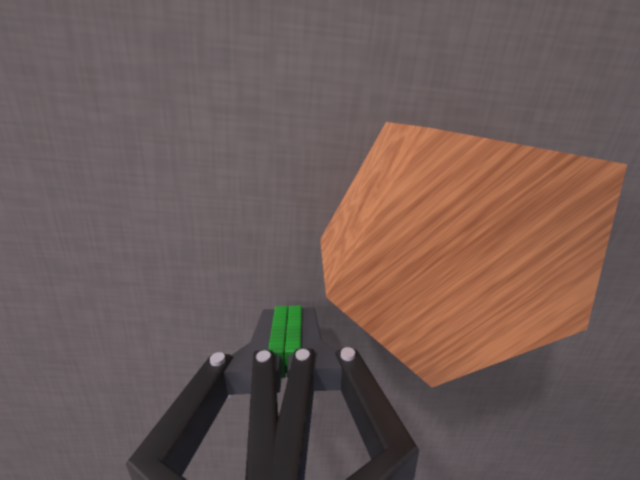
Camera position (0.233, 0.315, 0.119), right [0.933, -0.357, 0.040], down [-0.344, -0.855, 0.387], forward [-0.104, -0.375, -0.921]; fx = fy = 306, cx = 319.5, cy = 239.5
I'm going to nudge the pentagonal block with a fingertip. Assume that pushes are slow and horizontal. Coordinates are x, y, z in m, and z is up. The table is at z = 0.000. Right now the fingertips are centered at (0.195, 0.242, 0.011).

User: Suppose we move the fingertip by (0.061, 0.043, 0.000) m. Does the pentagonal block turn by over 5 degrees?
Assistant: Yes.
